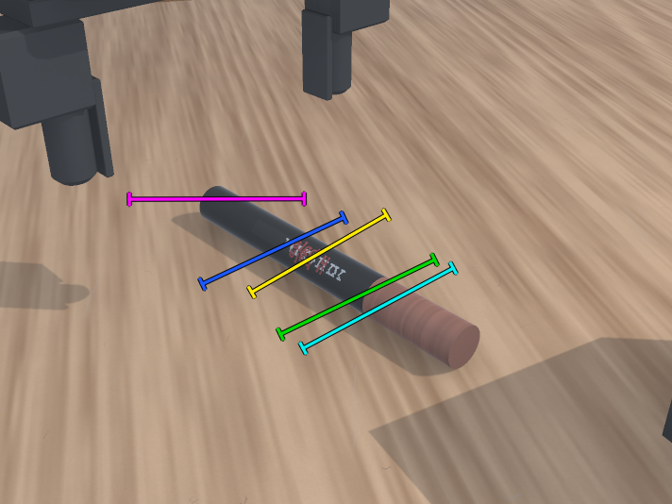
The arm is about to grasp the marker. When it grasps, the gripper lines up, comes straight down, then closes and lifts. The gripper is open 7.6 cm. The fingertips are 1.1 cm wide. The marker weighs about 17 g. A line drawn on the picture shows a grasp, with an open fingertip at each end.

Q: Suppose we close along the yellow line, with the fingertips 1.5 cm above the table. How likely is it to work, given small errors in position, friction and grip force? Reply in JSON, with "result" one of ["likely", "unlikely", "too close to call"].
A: {"result": "unlikely"}
